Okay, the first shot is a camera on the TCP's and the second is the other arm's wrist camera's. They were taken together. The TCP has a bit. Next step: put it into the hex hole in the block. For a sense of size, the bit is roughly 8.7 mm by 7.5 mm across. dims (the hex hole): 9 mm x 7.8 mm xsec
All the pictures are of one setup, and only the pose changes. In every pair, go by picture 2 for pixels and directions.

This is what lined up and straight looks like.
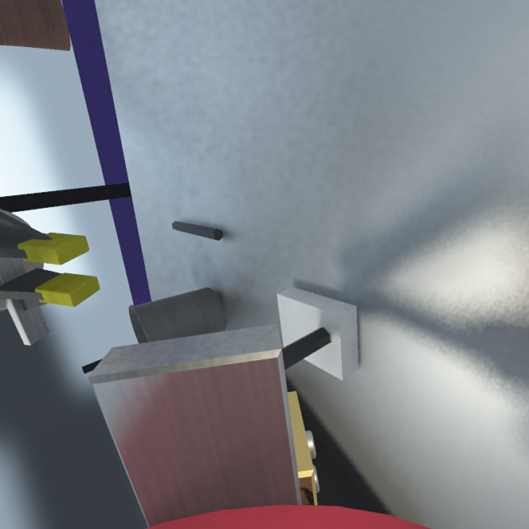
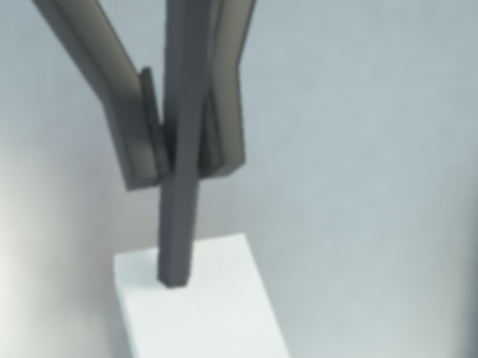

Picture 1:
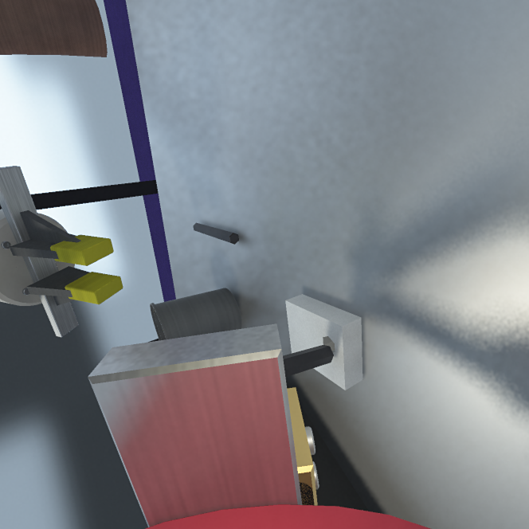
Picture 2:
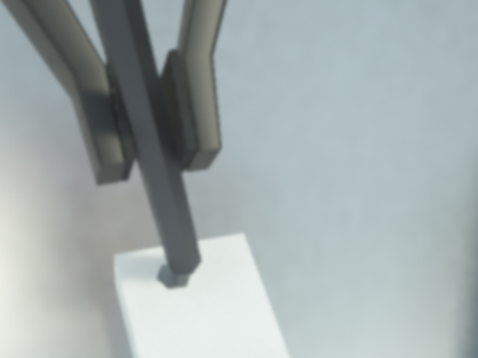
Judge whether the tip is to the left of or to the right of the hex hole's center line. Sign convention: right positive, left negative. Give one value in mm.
2.4

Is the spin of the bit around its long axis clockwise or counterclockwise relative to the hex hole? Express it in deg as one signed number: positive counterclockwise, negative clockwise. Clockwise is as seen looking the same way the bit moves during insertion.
-16

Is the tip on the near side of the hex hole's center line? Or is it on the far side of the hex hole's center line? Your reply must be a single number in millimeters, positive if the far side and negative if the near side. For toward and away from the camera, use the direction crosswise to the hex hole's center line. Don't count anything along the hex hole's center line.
2.3

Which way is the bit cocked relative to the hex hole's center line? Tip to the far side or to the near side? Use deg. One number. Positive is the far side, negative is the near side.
2

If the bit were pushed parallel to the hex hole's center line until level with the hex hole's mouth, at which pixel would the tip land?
(184, 268)

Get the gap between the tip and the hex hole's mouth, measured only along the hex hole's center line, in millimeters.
2.2 mm

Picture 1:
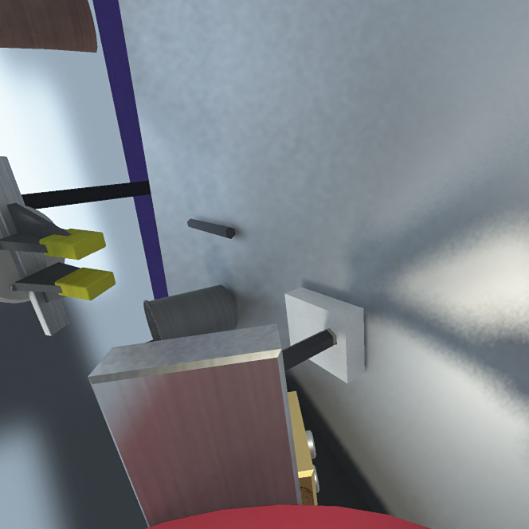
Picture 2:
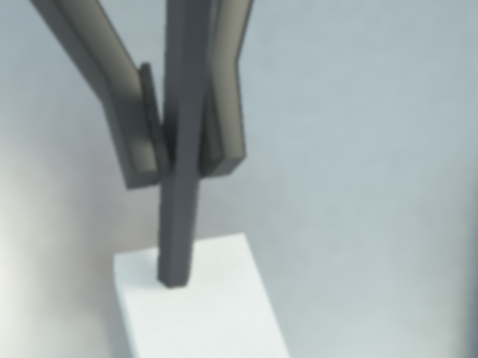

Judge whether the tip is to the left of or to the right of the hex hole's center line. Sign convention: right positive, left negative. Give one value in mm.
0.0

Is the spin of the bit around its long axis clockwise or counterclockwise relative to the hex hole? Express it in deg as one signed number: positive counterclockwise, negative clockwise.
0

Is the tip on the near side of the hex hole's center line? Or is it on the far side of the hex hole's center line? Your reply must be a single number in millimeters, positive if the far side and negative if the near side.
-0.1

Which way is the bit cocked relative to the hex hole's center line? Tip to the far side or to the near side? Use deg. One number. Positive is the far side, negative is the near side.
0

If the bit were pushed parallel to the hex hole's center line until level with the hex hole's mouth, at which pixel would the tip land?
(174, 276)

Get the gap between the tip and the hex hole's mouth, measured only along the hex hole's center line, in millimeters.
1.3 mm

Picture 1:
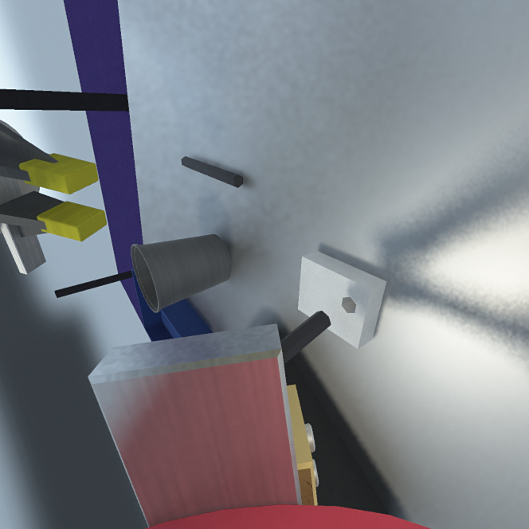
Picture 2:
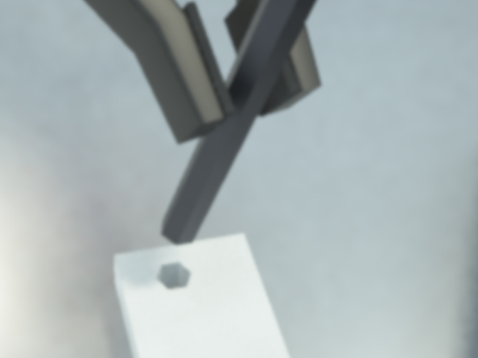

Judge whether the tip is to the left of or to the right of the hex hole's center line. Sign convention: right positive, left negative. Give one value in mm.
0.0

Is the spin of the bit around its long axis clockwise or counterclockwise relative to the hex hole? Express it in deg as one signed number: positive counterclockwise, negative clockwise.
12

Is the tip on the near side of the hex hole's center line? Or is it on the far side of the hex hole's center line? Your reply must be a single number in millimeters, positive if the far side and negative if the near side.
-0.1

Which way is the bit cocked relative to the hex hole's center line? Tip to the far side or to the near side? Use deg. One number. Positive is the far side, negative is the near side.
-4

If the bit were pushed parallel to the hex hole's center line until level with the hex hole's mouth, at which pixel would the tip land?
(173, 276)

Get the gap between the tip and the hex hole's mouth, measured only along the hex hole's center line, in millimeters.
16.3 mm

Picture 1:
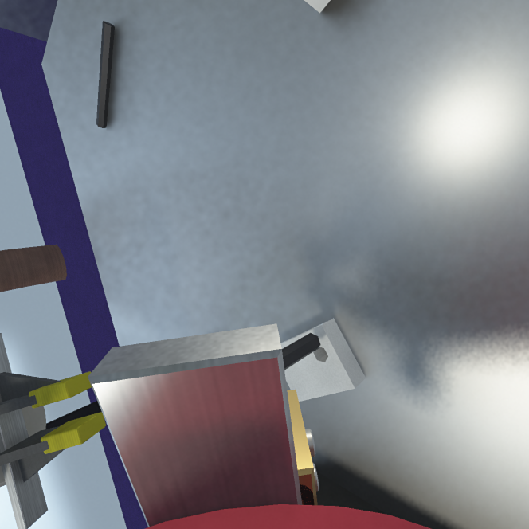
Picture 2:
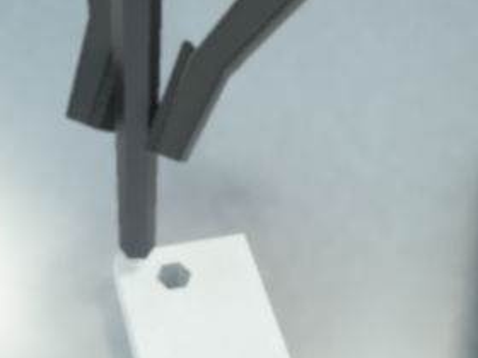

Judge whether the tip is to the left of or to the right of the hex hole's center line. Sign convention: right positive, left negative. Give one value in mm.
-9.1

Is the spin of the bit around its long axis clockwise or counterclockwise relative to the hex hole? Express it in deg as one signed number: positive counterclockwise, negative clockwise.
-13

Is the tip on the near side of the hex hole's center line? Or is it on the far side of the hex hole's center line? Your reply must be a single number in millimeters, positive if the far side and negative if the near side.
3.3

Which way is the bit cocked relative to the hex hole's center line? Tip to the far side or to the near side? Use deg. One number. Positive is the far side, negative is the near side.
0

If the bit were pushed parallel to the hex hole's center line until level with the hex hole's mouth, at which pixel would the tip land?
(137, 263)

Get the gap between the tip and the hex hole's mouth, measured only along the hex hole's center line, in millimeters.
6.1 mm
